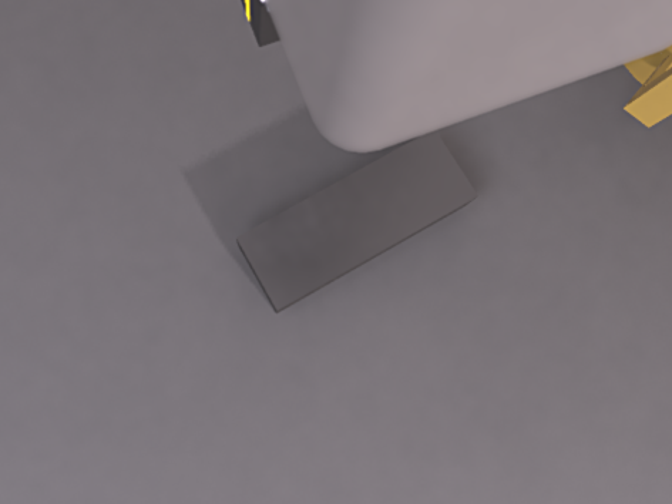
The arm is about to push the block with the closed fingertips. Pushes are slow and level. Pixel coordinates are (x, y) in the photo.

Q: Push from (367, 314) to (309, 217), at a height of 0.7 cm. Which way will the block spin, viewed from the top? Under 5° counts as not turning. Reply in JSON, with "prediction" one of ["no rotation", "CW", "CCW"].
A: {"prediction": "CW"}
